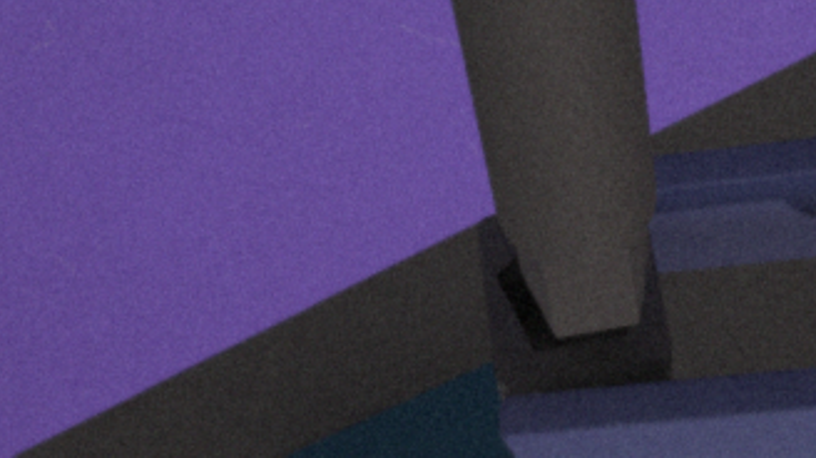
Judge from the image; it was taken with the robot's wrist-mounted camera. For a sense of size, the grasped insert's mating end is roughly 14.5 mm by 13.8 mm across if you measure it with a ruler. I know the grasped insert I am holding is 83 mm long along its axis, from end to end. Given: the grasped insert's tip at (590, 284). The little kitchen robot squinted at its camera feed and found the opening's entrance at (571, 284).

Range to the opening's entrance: 20.0 cm
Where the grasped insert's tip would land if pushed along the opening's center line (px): (594, 312)
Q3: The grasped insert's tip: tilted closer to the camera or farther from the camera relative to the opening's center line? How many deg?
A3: Closer, 7.6°
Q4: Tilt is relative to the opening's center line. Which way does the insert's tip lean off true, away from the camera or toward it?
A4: Toward
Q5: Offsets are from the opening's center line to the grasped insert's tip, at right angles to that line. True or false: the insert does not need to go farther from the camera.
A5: False
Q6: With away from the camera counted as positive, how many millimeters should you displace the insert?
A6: 3.9 mm
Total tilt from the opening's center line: 7.6°
